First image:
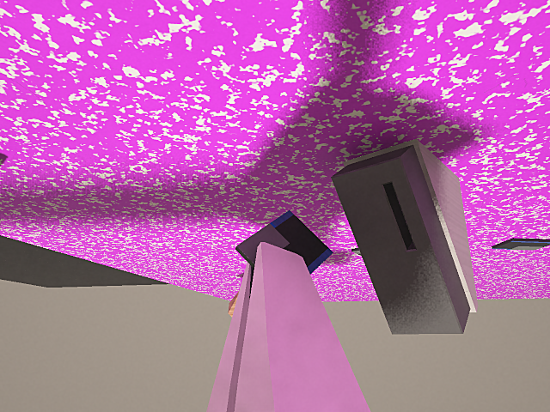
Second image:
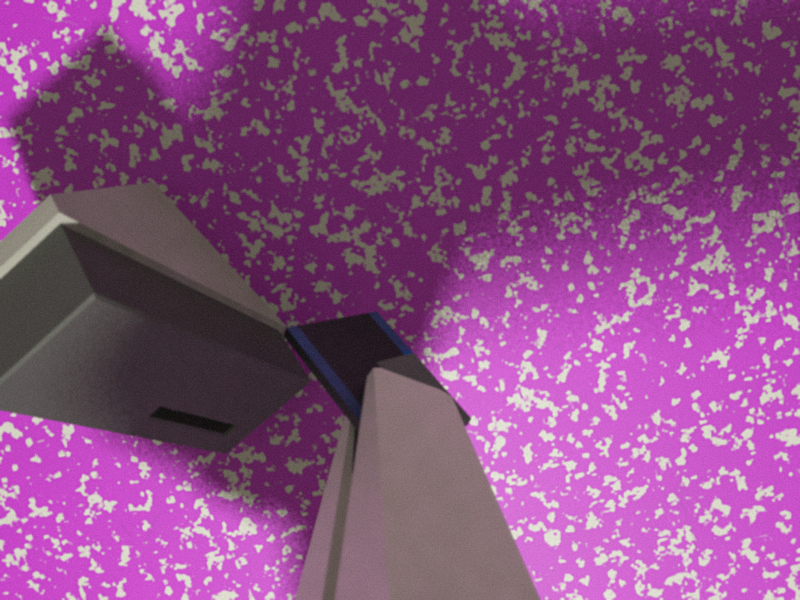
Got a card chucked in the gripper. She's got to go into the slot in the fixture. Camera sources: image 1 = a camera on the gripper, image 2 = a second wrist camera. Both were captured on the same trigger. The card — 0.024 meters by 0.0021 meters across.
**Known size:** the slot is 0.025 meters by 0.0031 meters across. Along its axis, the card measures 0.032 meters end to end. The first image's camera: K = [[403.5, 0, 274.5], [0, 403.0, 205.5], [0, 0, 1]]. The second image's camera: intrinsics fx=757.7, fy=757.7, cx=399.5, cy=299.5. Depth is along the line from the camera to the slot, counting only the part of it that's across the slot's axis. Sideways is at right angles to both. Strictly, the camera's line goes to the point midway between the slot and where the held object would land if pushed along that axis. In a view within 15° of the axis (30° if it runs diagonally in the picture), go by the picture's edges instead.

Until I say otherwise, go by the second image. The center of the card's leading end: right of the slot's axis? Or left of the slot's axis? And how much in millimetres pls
34.0 mm right
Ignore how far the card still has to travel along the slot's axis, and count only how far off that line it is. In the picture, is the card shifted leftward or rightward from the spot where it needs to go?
It's shifted rightward.
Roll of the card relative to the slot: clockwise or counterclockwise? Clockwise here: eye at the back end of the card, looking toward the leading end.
Counterclockwise
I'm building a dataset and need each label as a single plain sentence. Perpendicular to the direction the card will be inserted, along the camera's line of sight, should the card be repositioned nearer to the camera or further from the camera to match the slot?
It should be repositioned further from the camera.
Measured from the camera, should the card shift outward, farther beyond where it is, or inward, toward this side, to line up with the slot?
Outward
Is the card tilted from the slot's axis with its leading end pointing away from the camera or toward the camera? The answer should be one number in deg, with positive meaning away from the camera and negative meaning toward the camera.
+2
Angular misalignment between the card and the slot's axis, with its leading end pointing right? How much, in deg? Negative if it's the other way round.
-5
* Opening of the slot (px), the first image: (398, 217)
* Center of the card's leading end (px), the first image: (310, 232)
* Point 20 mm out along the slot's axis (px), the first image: (379, 242)
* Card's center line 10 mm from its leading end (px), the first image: (295, 243)
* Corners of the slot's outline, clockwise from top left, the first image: (382, 185), (391, 183), (415, 249), (406, 250)
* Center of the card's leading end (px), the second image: (331, 322)
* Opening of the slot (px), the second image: (194, 422)
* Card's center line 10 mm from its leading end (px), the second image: (359, 355)
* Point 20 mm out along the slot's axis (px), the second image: (236, 503)
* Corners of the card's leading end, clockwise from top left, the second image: (286, 326), (376, 310), (372, 317), (282, 334)
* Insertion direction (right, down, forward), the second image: [-0.53, -0.71, 0.46]
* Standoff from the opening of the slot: 2.0 mm
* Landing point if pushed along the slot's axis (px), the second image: (327, 314)
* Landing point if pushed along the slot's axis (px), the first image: (312, 230)
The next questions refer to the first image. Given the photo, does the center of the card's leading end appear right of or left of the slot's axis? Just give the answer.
Left
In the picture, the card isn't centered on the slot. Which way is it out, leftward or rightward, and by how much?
Leftward, 19.3 mm
